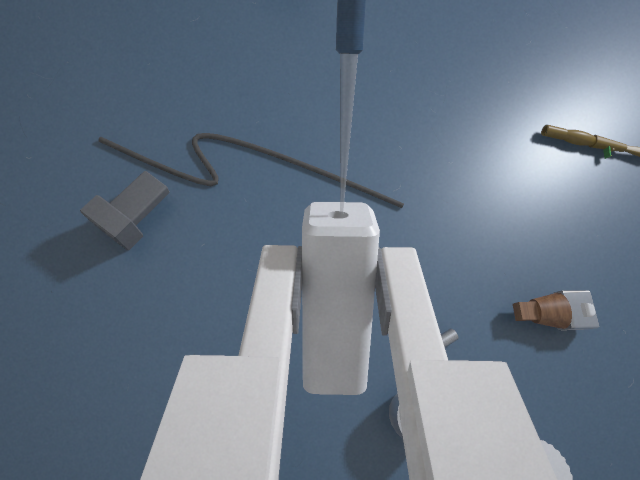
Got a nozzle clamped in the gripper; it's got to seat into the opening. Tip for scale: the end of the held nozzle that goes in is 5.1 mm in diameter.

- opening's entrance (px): (338, 214)
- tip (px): (341, 215)
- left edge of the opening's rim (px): (327, 214)
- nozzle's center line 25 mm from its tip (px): (345, 139)
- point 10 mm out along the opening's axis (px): (339, 186)
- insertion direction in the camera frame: [-0.01, 0.91, 0.41]
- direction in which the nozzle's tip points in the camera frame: [-0.02, 0.91, 0.42]
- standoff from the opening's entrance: 0.2 mm
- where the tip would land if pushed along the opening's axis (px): (341, 215)
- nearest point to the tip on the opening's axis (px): (338, 214)

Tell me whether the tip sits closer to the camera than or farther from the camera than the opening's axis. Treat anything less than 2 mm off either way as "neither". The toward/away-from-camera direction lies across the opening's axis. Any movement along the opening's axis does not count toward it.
neither

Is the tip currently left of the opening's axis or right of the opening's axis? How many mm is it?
1.2 mm right

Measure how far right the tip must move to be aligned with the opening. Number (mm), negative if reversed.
-1.2

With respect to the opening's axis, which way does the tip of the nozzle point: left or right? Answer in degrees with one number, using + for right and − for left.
0

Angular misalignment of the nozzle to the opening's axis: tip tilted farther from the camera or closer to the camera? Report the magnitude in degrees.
0 deg
